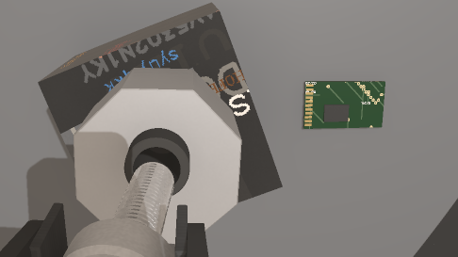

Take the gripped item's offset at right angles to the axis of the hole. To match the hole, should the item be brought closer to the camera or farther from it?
Closer
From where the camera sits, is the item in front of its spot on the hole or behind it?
behind
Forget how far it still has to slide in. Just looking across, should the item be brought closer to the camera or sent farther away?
closer
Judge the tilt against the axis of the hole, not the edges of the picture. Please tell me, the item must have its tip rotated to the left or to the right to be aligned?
To the left.
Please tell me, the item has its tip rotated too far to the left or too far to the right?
Too far to the right.
